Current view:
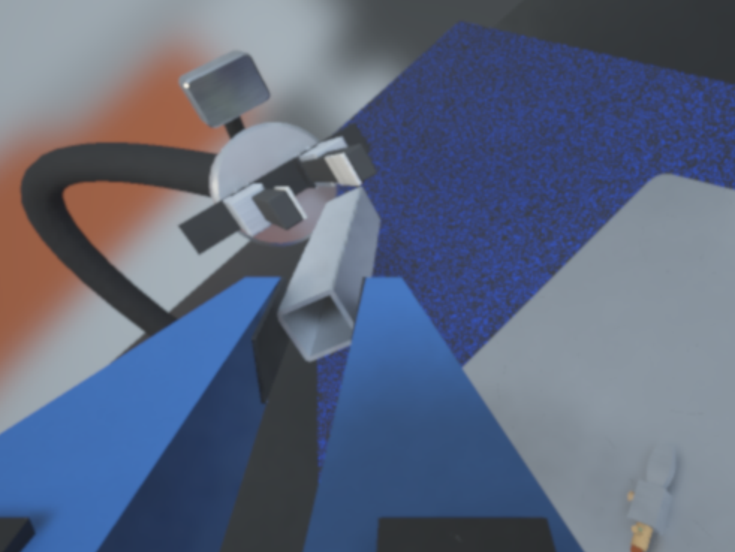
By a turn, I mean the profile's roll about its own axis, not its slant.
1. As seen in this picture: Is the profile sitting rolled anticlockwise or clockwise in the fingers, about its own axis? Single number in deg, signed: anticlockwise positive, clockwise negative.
26

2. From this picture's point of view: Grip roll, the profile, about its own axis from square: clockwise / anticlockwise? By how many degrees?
Anticlockwise, 26°

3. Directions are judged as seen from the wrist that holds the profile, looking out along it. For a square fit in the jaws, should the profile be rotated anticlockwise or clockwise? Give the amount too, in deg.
Clockwise, 26°

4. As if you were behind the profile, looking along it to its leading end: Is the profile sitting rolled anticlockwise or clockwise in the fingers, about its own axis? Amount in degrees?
Anticlockwise, 26°
